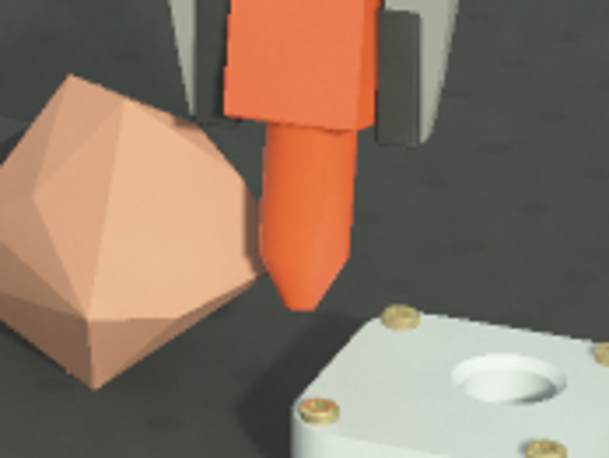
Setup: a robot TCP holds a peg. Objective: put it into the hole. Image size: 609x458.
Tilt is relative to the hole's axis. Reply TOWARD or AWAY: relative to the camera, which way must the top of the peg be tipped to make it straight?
TOWARD
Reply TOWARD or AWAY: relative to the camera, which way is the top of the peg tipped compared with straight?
AWAY
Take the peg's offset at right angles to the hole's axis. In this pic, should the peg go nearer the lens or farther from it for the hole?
Nearer
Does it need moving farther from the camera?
No.
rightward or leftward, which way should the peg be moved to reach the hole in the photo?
rightward
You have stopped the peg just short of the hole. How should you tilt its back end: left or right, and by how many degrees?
Left, 3°
